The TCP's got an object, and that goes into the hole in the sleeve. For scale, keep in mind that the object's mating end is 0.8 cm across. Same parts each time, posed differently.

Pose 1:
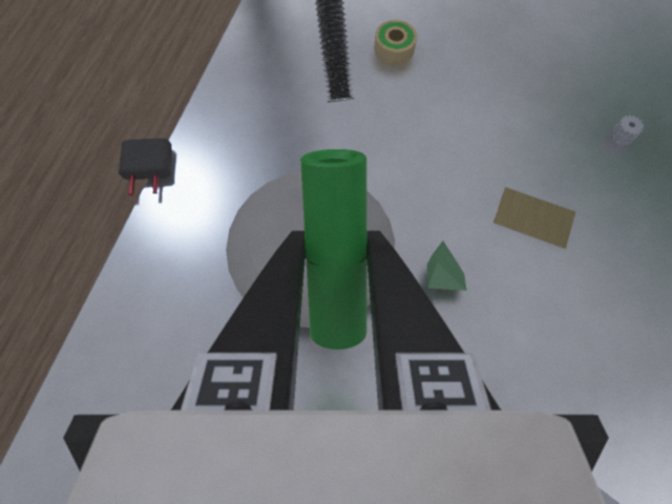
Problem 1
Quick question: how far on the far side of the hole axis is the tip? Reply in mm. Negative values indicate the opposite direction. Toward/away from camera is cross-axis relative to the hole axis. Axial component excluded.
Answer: 3.1

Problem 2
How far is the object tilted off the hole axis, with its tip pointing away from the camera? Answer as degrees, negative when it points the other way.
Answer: -9

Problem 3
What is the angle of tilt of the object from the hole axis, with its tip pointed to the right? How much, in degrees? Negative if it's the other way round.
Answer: 6
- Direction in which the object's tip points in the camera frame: [0.12, 0.96, 0.26]

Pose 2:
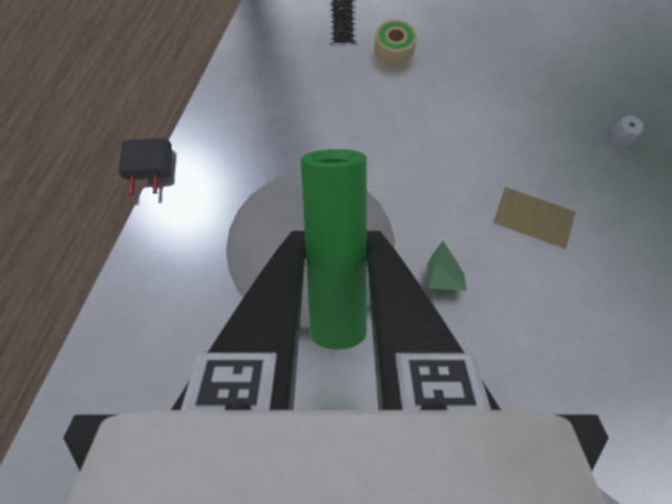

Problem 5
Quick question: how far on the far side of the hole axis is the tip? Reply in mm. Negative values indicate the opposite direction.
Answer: 5.6

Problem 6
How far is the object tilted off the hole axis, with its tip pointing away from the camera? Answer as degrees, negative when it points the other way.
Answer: -1

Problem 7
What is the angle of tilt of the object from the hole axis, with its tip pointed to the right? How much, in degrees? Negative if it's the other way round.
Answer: 0
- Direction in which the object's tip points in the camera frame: [0.02, 0.92, 0.40]

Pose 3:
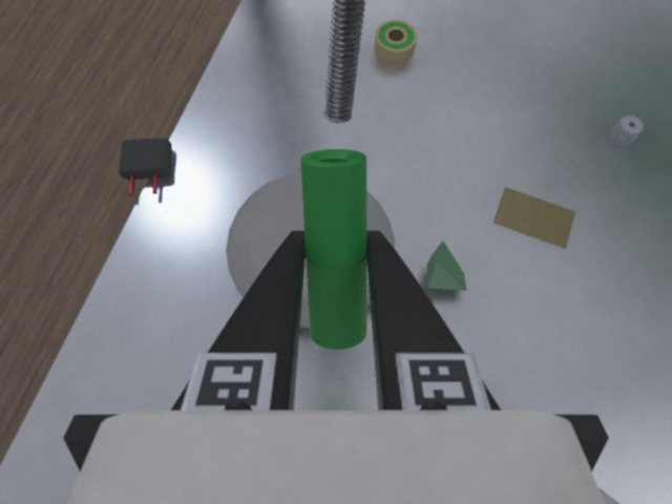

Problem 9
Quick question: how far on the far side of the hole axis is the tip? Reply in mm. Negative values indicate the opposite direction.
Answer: 1.2

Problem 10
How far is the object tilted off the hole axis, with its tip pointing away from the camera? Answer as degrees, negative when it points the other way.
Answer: 19

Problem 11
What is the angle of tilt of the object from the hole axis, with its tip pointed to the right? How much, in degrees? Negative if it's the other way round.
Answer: -6
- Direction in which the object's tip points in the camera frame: [-0.09, 0.72, 0.69]

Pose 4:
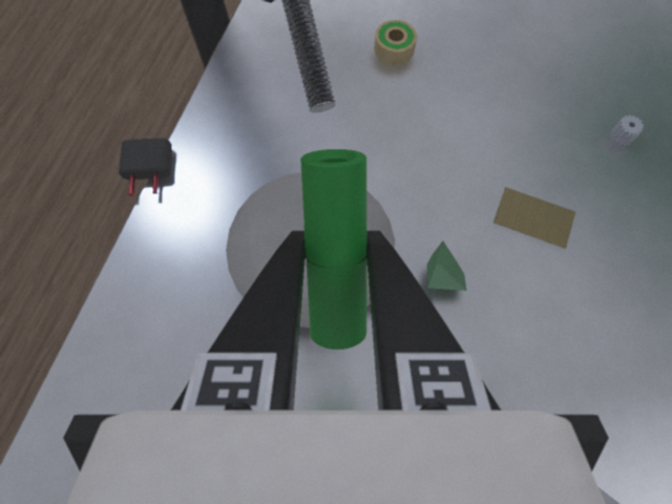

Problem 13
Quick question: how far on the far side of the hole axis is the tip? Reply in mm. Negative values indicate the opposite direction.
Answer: 6.0

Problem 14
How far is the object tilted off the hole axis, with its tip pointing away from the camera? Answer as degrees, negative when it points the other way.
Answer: -25

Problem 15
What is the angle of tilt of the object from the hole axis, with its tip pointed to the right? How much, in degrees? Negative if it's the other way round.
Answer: 12
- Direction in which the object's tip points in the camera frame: [0.25, 0.97, 0.01]

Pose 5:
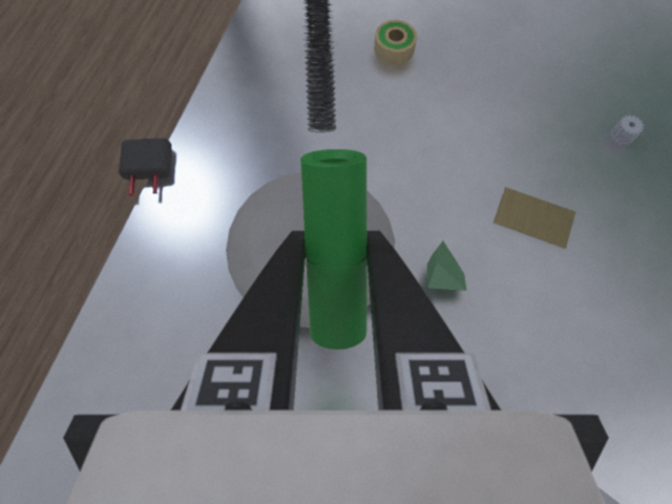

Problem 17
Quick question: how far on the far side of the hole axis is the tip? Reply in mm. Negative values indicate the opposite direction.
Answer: -5.1

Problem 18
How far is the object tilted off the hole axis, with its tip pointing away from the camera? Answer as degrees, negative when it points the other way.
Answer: 0

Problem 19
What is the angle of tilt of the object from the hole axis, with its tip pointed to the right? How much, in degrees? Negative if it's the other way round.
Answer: 0
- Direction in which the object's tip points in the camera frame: [0.02, 0.91, 0.42]

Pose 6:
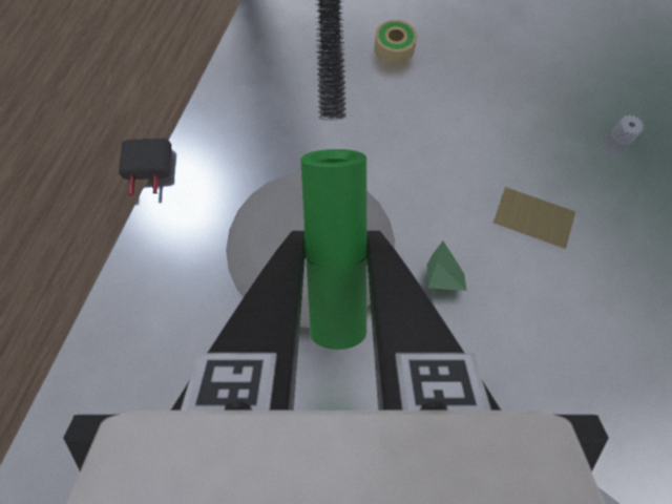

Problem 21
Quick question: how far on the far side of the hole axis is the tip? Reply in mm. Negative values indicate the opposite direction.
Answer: 0.0

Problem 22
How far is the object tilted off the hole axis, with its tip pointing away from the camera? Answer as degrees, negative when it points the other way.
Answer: 0

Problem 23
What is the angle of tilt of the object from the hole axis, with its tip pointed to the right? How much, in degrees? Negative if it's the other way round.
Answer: 0
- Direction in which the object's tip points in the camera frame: [0.02, 0.91, 0.42]

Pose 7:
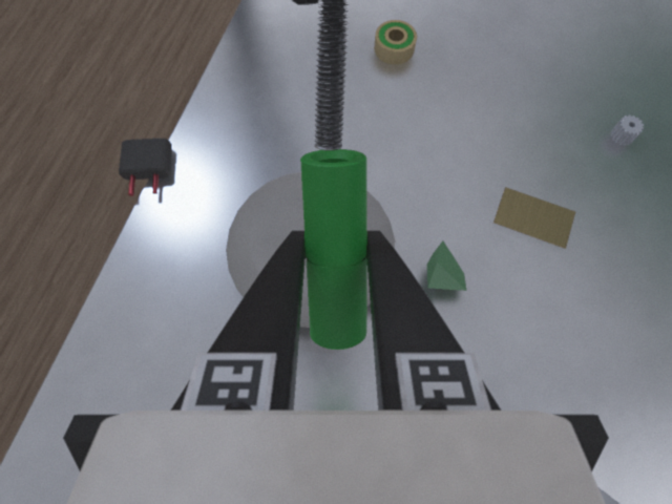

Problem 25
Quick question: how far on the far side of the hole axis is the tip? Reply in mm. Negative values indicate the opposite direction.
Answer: -2.5

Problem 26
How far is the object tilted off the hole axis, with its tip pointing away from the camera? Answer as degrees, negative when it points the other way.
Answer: 3

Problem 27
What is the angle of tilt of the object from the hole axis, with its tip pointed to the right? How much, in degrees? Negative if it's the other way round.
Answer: -4
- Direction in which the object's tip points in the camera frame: [-0.04, 0.89, 0.46]
